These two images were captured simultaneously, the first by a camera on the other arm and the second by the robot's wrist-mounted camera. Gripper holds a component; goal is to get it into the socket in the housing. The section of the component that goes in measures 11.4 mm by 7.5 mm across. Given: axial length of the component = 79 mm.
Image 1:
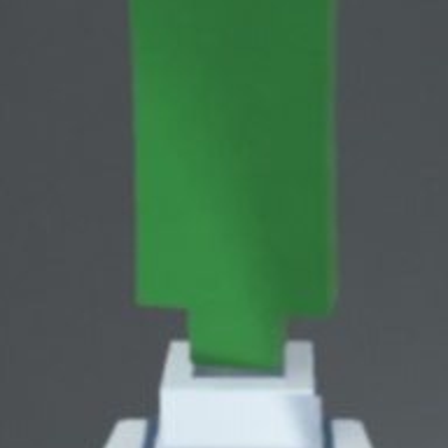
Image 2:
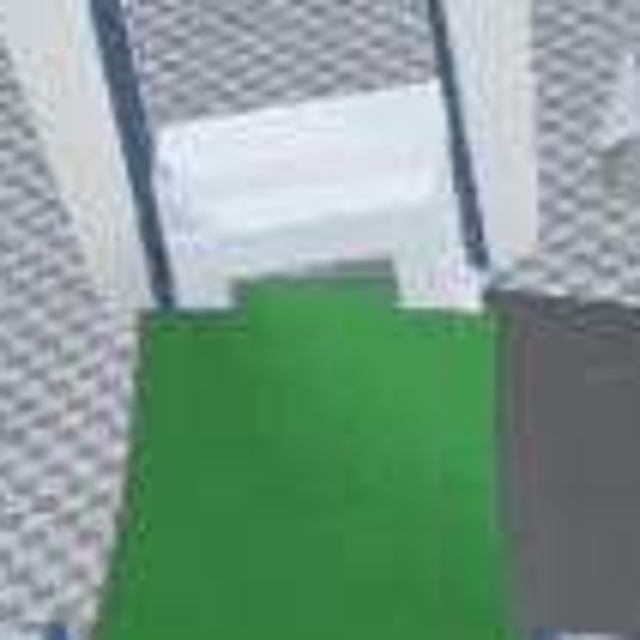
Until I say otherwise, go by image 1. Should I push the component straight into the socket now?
No. Turn the component 10.2° counterclockwise, as seen from its rear end. Then slide it straight in.
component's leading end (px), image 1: (239, 356)
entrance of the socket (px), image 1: (239, 364)
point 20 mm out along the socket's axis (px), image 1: (237, 215)
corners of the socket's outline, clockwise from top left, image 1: (196, 351), (283, 352), (283, 377), (192, 377)
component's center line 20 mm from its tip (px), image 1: (237, 206)
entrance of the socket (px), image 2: (319, 320)
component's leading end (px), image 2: (319, 325)
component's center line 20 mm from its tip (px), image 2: (314, 431)
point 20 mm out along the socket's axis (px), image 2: (314, 425)
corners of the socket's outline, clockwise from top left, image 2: (228, 282), (390, 255), (408, 358), (249, 384)
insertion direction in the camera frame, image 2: [-0.02, -0.46, 0.89]
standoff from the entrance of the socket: 1.1 mm
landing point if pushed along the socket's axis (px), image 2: (319, 320)
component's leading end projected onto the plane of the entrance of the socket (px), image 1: (239, 364)
